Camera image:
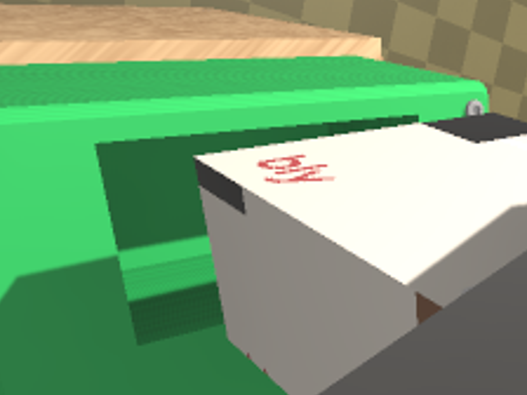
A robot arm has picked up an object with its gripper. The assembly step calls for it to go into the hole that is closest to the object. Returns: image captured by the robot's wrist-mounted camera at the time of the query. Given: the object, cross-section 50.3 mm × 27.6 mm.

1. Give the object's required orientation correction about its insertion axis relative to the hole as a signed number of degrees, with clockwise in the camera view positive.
2°
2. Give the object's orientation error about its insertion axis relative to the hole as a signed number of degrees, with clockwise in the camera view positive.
-2°
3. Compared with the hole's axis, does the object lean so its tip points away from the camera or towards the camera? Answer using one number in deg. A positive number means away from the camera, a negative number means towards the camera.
-1
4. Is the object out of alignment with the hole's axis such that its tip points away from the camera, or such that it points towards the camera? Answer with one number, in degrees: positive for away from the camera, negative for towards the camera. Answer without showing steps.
-1
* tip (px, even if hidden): x=369, y=215
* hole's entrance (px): x=289, y=220
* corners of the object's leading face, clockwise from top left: x=197, y=159, x=488, y=115, x=488, y=254, x=229, y=332
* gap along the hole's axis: 23.1 mm
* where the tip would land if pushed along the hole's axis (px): x=302, y=184
